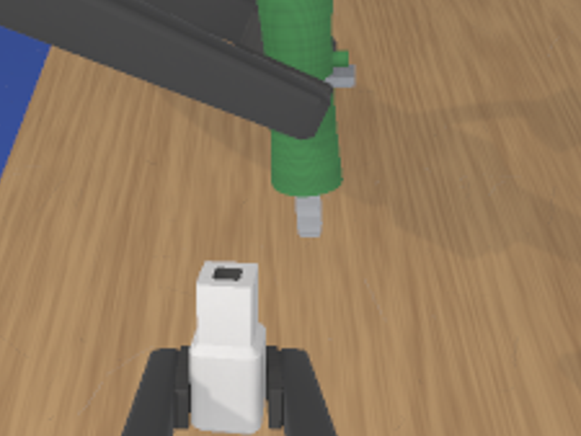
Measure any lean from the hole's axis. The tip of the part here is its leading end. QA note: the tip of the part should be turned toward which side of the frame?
Left
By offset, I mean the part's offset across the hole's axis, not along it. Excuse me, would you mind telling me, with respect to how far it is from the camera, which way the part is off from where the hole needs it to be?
Too far from the camera
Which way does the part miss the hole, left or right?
right
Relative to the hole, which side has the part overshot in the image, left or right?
Right
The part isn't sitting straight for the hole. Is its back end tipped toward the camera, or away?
Toward
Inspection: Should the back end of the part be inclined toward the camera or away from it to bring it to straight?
The back end should be inclined 8.4° away from the camera.
